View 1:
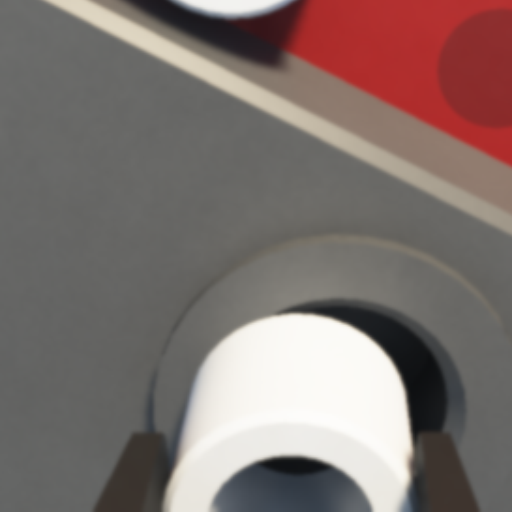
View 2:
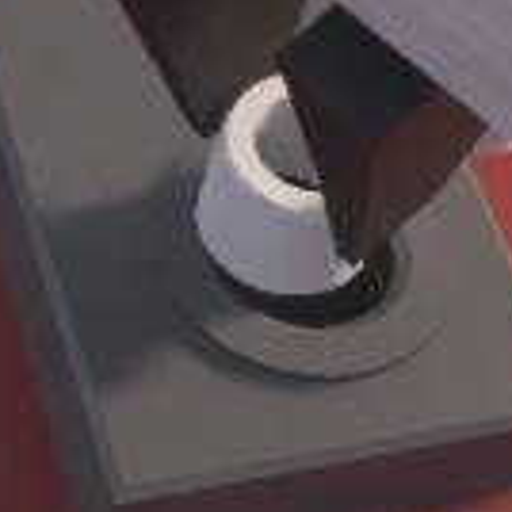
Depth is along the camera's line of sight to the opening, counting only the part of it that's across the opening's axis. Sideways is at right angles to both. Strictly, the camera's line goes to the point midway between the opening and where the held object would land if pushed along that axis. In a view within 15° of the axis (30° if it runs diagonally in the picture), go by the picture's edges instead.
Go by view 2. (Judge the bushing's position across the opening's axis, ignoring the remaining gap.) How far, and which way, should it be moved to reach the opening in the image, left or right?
4 mm right
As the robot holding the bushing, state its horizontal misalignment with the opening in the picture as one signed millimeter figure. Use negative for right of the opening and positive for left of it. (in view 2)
+4 mm
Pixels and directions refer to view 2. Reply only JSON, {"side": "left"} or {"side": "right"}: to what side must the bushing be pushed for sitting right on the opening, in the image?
{"side": "right"}
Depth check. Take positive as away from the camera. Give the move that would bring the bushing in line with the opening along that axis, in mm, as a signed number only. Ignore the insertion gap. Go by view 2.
-2
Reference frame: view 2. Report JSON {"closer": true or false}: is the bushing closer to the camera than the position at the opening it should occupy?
{"closer": false}
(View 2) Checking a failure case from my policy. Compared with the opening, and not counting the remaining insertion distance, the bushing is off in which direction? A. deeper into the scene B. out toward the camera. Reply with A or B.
A
